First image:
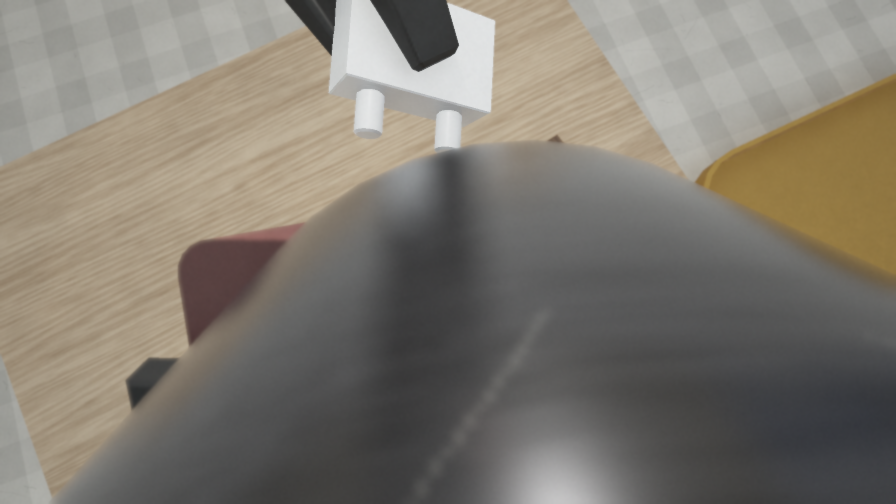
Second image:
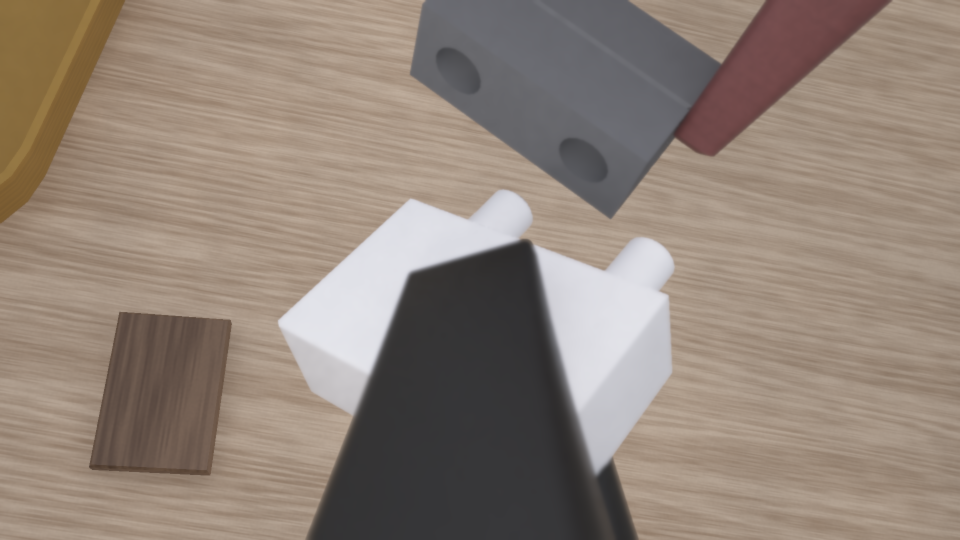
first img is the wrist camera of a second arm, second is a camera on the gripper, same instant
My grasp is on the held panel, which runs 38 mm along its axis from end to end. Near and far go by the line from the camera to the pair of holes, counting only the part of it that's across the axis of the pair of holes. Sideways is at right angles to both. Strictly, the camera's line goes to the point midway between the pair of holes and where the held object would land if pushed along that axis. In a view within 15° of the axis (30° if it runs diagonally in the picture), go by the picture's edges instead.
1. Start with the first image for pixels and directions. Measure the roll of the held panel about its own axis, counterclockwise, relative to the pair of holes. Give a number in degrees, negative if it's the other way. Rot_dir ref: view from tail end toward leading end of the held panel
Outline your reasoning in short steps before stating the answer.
Across its leading end, its midline runs from (354, 132) to (457, 155)
Matched to the pair of holes, that would run from (352, 141) to (465, 147)
So it's rolled about 28° counterclockwise
=> 28
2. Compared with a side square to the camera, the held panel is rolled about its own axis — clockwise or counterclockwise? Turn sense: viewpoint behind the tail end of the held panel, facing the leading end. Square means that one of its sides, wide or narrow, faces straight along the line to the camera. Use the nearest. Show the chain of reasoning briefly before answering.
Across its leading end, its midline runs from (354, 132) to (457, 155)
Square to the camera, that would run from (351, 139) to (465, 148)
So it's rolled about 24° counterclockwise
=> Counterclockwise
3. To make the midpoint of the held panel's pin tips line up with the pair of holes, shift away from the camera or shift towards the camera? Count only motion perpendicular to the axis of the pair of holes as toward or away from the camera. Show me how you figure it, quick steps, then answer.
The first image: leading end at (409, 144), pair of holes at (475, 178)
The second image: leading end at (580, 230), pair of holes at (519, 115)
Let g be the gap along the axis, d the offset away from the first image's camera, and s the offset to the right in the first image
s ≈ -17.5 mm
In the first image it looks 8.9 mm out along the axis: 0.95 g - 0.3 d - 0.02 s = 8.9
In the second image it looks 5.7 mm out along the axis: 0.81 g + 0.57 d + 0.14 s = 5.7
Solving: g = 9.3 mm, d = 1.0 mm
=> Towards
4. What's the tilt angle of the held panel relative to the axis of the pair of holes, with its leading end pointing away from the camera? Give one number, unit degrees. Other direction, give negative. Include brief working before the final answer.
Leading end at (409, 144)
10 mm back along its center line: (411, 107)
If it were straight, that would be at (409, 108)
The difference has a component of 0.9 px towards the camera
At about 1.65 px/mm, that's 0.9 / 1.65 = 0.5 mm
Its tail end leans asin(0.5 / 10) = 3° that way, so its leading end points away from the camera
=> 3
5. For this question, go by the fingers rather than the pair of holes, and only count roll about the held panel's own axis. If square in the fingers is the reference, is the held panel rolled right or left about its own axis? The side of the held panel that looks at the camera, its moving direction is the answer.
Left
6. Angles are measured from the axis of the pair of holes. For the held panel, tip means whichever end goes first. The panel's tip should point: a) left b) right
b
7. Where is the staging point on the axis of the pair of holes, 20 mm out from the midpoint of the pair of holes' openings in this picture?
(475, 105)
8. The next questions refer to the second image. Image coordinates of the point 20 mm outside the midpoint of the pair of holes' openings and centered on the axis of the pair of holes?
(438, 202)
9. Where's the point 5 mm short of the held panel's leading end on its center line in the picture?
(561, 251)
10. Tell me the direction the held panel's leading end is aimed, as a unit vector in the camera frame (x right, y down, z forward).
[0.60, -0.63, 0.50]
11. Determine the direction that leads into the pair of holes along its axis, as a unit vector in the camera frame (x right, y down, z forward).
[0.58, -0.68, 0.45]
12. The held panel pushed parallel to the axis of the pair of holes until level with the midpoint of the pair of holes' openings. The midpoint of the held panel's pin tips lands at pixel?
(614, 187)
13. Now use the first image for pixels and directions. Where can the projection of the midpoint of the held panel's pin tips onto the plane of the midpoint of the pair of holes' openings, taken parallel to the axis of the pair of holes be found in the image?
(408, 178)
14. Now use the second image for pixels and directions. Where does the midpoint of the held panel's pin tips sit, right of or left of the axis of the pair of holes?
Right
